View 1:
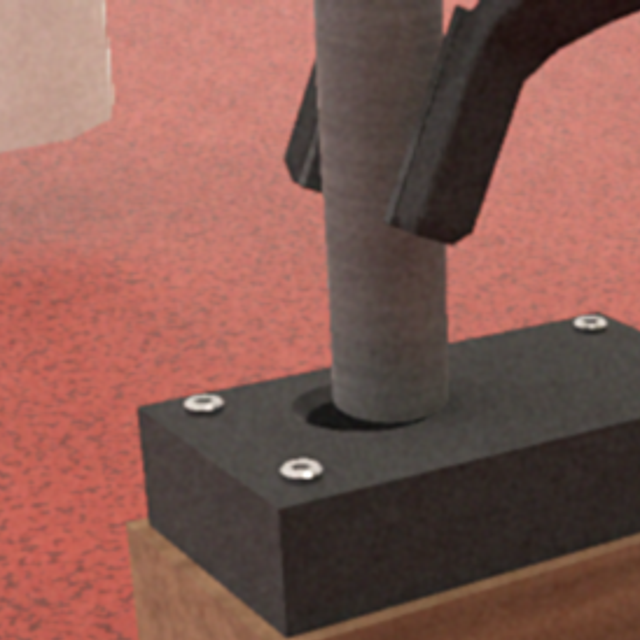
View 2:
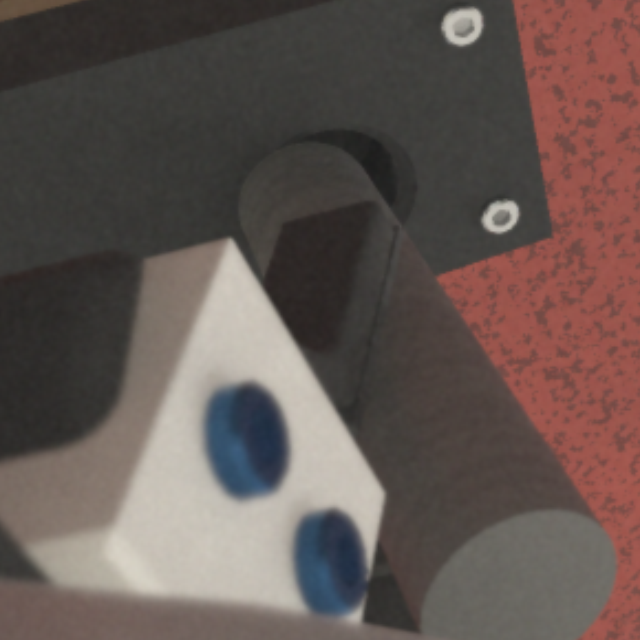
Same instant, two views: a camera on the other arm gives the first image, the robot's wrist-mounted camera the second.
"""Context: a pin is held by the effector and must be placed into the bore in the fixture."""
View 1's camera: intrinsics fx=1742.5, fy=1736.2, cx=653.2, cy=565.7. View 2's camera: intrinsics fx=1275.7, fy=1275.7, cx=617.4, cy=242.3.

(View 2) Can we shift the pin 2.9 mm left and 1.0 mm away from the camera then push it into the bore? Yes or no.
No. That move goes the wrong way. Swing the pin's tail end 3 degrees left and 5 degrees away from the camera, pivoting on its tip. Shift the pin 2.9 mm right and 1.0 mm away from the camera. Then guide it straight in.
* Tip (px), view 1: (391, 395)
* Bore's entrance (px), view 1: (365, 405)
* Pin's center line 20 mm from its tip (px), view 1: (385, 227)
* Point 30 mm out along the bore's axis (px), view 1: (353, 137)
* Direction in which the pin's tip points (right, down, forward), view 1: [-0.05, 0.85, 0.53]
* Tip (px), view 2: (306, 203)
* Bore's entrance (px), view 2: (336, 196)
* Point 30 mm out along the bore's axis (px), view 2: (418, 384)
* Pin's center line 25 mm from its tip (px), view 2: (376, 331)
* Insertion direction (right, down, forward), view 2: [-0.39, -0.54, 0.75]
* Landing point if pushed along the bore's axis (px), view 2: (304, 199)
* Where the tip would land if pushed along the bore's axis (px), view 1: (391, 402)
